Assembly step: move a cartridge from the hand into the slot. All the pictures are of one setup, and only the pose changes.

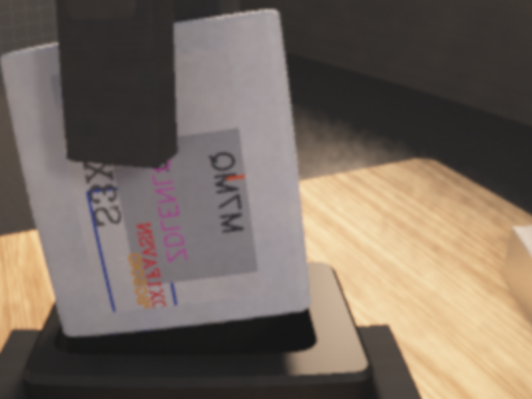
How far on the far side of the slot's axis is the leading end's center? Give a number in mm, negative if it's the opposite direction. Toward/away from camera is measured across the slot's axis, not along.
0
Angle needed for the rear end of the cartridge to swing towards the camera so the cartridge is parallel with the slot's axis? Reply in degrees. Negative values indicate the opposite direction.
3.1
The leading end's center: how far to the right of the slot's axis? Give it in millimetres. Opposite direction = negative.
0
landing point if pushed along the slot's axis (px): (188, 324)

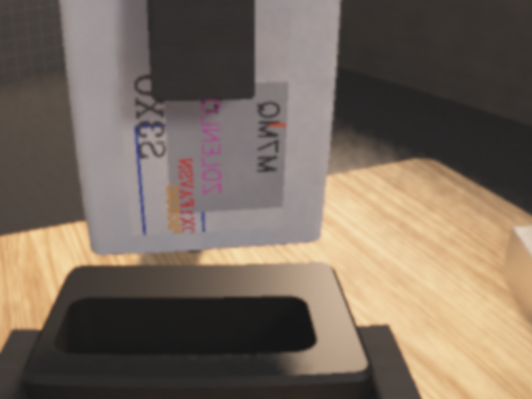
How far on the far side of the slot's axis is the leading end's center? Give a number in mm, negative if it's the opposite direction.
15
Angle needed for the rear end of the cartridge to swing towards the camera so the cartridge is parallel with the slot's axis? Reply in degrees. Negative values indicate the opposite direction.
-11.3
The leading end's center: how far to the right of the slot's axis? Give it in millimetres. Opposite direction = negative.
5
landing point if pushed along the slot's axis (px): (206, 288)

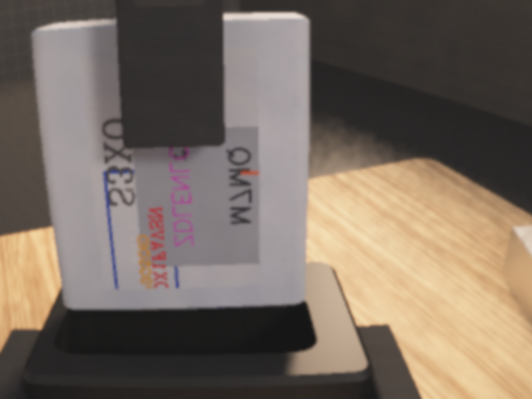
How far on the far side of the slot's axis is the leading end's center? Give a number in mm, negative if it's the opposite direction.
5
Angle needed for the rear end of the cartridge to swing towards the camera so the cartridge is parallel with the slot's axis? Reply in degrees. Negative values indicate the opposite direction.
0.1
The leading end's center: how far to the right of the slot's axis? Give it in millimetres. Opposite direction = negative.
0
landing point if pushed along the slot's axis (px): (185, 311)

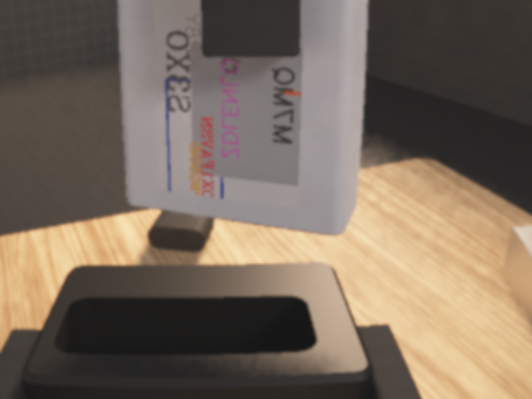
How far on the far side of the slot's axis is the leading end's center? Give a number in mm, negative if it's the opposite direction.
17
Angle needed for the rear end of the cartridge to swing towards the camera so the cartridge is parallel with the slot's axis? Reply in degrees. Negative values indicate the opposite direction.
-1.0
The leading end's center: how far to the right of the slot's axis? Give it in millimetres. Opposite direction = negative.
12
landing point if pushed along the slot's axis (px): (241, 283)

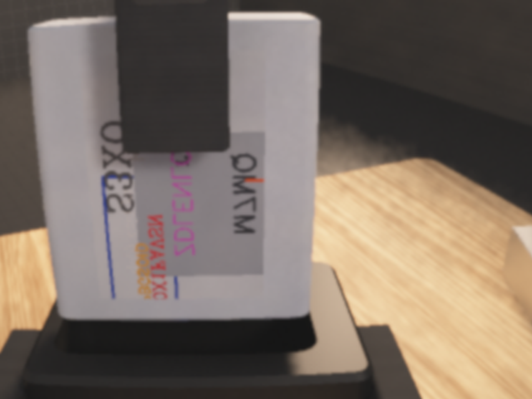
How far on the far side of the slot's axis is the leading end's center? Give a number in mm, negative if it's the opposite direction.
0
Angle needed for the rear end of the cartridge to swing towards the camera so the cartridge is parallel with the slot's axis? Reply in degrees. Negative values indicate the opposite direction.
0.0
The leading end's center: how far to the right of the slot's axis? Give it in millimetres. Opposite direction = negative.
0
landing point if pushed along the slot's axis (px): (185, 324)

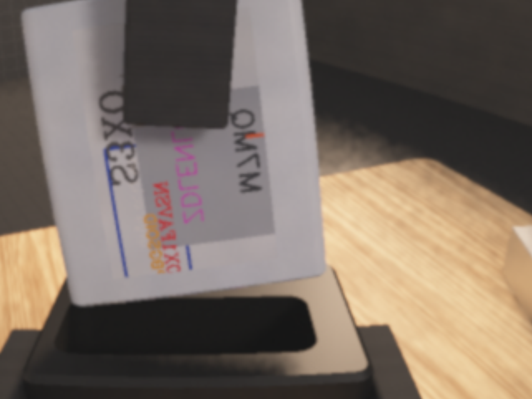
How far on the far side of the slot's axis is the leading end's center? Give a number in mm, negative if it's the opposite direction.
0
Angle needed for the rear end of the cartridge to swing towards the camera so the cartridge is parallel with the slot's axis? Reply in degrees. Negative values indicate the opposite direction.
6.0
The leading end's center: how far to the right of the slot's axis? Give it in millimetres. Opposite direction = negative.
3
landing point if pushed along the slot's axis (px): (200, 324)

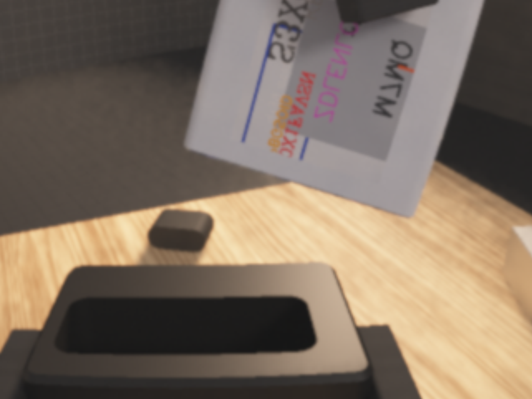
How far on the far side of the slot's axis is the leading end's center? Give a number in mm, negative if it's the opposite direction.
15
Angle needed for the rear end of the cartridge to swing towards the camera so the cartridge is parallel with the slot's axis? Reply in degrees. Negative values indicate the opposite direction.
1.2
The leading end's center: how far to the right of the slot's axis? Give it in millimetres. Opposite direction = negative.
24
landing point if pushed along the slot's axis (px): (297, 289)

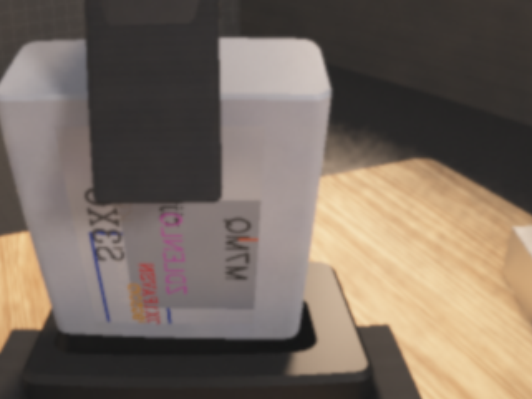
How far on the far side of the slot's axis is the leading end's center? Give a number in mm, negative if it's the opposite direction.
2
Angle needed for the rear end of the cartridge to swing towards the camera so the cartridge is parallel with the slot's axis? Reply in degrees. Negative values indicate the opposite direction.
-20.2
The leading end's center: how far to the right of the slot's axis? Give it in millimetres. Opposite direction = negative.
-1
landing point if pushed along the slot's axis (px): (179, 318)
